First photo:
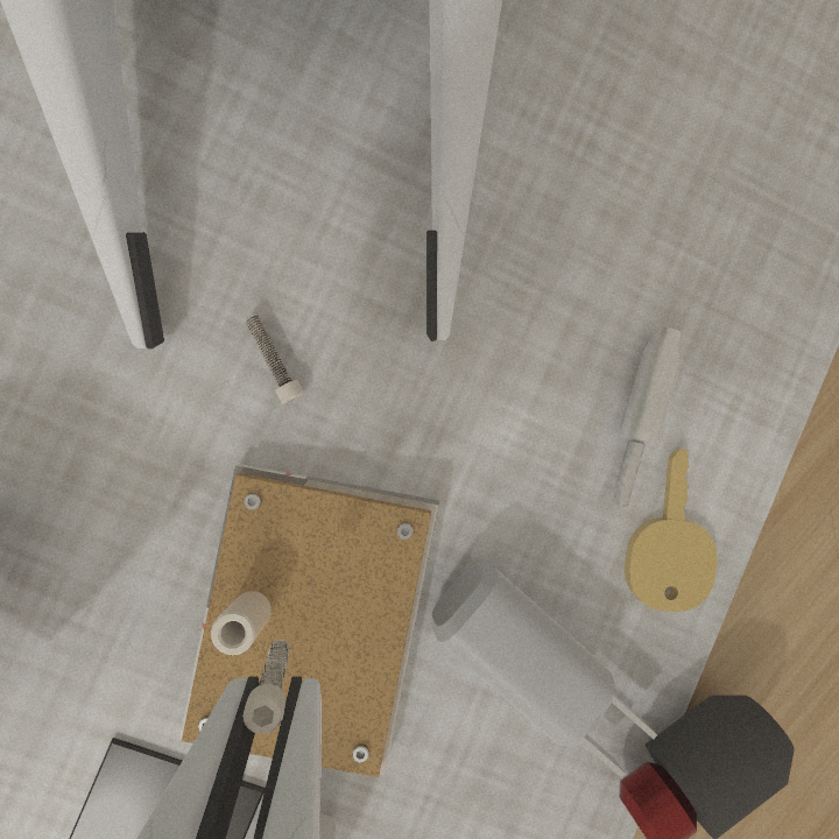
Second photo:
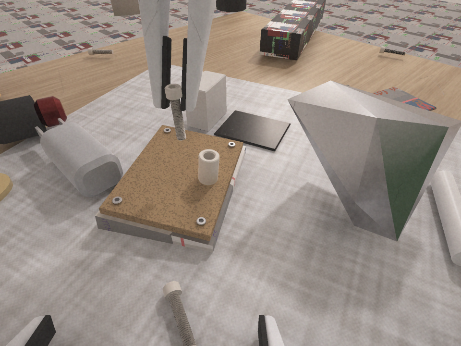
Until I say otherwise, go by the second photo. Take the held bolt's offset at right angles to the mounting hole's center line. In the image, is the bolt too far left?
Yes

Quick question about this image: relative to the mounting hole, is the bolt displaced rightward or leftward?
It's displaced leftward.

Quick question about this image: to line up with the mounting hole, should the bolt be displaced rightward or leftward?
It should be displaced rightward.

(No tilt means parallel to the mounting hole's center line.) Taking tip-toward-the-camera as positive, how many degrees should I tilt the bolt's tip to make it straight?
-3.3 degrees

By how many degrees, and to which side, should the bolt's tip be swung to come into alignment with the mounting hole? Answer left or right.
6.6 degrees, left

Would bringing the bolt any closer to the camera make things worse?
No

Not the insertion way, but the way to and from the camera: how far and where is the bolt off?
1.4 mm too far from the camera

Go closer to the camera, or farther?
Closer.
